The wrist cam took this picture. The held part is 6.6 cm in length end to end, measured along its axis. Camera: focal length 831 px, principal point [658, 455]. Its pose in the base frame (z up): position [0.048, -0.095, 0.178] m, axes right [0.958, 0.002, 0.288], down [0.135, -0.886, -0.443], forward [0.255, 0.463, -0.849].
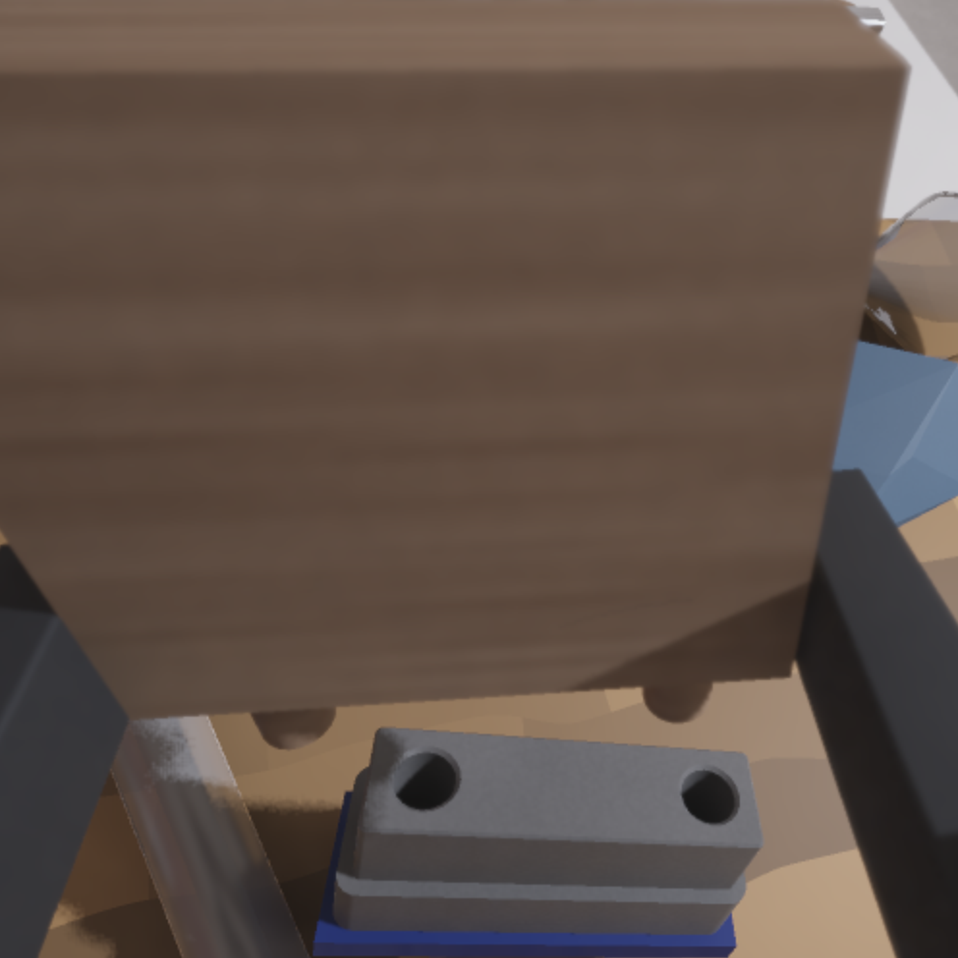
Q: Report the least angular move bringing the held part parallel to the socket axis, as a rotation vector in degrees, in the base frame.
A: [0, 14, -6]
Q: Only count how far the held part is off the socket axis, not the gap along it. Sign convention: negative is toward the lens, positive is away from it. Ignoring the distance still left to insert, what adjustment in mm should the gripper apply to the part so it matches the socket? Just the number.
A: 11.0
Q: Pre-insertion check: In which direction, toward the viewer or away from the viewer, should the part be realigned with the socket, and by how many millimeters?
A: Away from the viewer, 11.0 mm
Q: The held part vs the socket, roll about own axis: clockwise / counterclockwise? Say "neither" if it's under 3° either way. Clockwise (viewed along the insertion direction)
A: neither
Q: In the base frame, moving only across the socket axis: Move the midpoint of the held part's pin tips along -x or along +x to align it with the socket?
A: +x
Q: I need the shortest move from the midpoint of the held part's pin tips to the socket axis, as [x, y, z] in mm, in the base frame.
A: [15.0, 6.3, -2.8]
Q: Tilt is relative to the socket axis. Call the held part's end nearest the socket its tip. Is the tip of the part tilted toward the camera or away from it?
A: away
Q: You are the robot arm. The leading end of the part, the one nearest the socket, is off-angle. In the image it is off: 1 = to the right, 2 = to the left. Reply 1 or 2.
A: 1
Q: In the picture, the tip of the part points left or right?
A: right
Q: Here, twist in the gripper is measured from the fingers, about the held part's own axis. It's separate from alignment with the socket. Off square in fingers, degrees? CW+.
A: +3.6°
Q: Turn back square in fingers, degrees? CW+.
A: -3.6°
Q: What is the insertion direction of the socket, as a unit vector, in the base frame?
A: [-0.01, -0.39, -0.92]
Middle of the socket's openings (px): [573, 786]
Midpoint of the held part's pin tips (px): [491, 708]
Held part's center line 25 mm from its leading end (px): [460, 543]
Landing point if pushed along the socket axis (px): [458, 833]
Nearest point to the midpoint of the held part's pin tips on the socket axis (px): [623, 665]
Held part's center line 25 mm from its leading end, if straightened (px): [535, 546]
